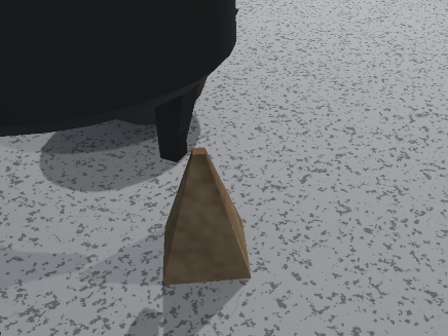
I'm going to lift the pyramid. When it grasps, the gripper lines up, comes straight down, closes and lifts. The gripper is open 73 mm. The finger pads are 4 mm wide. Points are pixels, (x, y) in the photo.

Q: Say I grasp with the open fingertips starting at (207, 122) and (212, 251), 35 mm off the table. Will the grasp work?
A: Yes.
